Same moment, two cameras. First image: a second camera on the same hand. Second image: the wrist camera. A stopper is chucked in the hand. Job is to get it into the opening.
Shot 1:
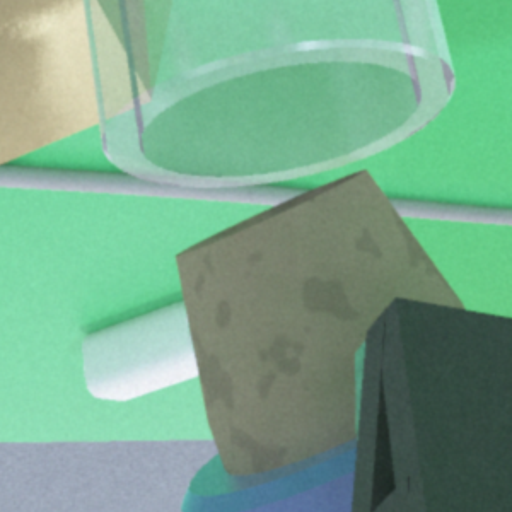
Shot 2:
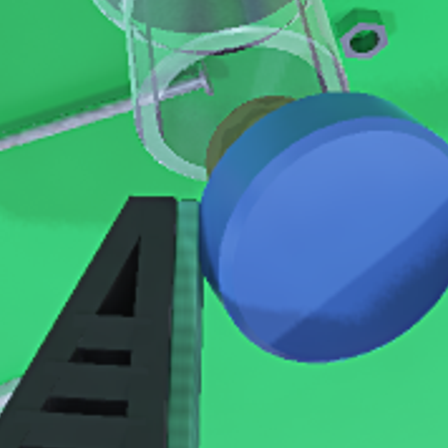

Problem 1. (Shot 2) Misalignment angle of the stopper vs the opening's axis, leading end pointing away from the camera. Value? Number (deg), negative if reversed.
+19
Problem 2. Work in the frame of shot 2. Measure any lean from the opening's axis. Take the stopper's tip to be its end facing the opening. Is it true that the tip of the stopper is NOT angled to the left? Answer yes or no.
no
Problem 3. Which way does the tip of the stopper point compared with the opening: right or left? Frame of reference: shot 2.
Left
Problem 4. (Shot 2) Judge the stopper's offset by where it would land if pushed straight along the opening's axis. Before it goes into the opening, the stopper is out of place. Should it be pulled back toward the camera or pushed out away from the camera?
Pulled back
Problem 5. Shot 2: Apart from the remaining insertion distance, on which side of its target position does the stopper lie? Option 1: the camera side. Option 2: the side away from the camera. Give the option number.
2
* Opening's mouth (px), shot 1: [282, 123]
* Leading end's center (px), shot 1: [271, 212]
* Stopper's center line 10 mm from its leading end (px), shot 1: [329, 344]
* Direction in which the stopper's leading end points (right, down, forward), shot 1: [-0.41, -0.91, 0.06]
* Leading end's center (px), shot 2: [266, 155]
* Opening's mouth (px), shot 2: [243, 112]
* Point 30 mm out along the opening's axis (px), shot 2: [289, 323]
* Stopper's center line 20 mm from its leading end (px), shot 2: [341, 234]
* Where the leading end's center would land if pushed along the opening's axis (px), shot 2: [258, 118]
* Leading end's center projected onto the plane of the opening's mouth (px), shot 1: [257, 133]
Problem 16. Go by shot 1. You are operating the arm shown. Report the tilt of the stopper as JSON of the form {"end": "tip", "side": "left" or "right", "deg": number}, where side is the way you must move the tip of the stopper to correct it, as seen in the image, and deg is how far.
{"end": "tip", "side": "right", "deg": 13}
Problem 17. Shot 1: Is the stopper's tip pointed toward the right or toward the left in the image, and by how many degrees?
Toward the left, 13°
